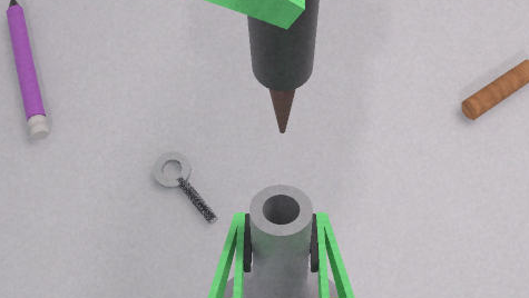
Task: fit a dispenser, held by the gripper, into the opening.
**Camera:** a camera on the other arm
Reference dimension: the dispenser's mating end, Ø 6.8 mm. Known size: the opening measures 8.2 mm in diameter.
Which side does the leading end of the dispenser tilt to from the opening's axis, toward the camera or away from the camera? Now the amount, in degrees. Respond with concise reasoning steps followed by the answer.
Leading end at [282, 130]
30 mm back along its center line: [282, 66]
If it were straight, that would be at [283, 23]
The difference has a component of 34.5 px toward the camera
At about 3.18 px/mm, that's 34.5 / 3.18 = 10.8 mm
Its back end leans asin(10.8 / 30) = 21° that way, so its leading end points away from the camera
=> 21 degrees away
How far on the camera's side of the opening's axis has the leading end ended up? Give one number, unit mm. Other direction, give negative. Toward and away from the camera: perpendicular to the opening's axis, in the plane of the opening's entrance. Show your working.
Leading end at [282, 130], opening at [281, 209]
Gap along the axis ≈ 6.9 mm
Pushed straight in, it lands at [282, 151]
Its miss has a component of 58.3 px away from the camera
Scale that way ≈ 3.37 px/mm
Offset = 58.3 / 3.37 = 17.3 mm
=> -17.3
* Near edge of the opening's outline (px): [281, 224]
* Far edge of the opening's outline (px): [281, 194]
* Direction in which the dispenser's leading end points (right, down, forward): [0.01, 0.29, 0.96]
